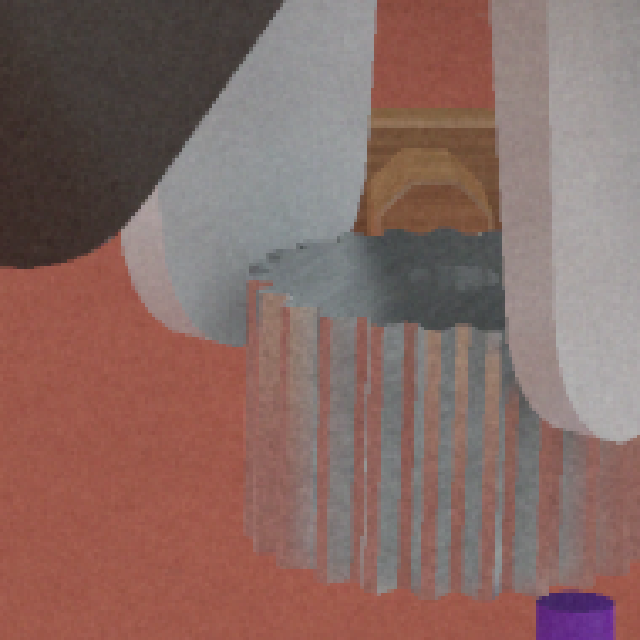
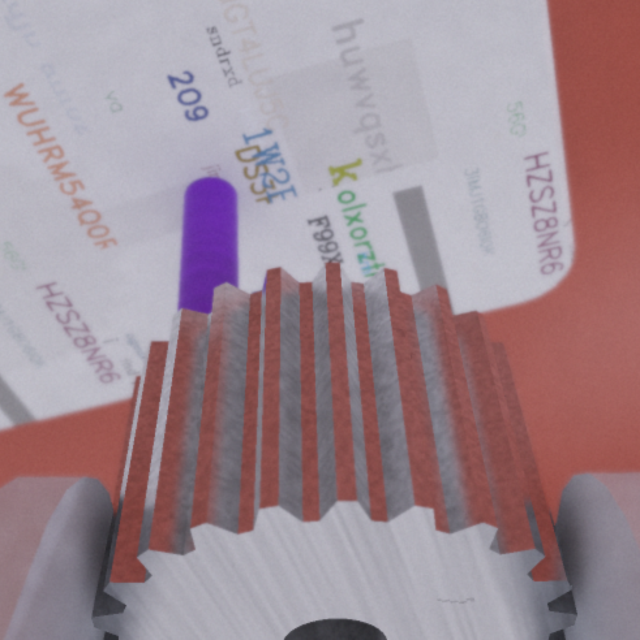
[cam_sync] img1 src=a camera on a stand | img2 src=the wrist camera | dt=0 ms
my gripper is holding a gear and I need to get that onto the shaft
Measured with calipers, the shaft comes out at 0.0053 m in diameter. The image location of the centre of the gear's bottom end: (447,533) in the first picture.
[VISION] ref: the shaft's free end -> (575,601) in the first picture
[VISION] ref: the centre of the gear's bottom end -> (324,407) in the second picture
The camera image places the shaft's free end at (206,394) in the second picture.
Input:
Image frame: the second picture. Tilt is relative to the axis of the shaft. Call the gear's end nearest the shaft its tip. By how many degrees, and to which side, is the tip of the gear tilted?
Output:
2.9° to the right

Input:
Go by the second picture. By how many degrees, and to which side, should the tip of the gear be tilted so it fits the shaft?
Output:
2.9° to the left

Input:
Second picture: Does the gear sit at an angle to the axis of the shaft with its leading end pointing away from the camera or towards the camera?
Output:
away

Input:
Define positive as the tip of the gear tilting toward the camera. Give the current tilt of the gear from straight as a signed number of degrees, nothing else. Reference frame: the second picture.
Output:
-2.8

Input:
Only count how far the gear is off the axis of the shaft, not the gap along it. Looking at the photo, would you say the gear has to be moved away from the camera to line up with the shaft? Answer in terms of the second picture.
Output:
Yes

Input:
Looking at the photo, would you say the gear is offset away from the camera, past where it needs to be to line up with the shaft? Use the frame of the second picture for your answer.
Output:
No

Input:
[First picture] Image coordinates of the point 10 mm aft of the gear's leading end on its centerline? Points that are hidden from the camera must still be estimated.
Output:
(451,390)

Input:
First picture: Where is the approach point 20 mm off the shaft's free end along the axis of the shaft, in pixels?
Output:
(581,306)

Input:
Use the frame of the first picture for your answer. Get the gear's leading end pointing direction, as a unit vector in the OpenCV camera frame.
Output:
[-0.01, 0.98, 0.21]

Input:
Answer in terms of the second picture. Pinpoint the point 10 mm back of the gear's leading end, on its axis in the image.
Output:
(329,526)

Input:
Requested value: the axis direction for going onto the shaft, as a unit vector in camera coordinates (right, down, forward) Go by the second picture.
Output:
[-0.07, -0.66, 0.75]

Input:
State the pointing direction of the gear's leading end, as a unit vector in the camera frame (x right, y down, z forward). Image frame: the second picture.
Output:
[-0.02, -0.62, 0.78]

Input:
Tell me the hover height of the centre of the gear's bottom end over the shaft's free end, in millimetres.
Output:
3.7

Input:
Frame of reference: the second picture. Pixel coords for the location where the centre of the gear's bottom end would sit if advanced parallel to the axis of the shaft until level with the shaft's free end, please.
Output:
(320,368)

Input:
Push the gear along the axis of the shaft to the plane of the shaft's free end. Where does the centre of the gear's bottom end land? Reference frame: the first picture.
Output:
(446,586)
